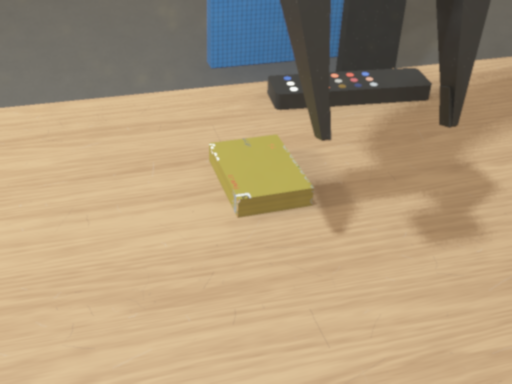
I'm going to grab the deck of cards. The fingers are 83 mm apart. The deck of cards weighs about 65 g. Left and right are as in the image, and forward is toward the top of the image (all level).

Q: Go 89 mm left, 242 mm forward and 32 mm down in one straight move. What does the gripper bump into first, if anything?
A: Nothing
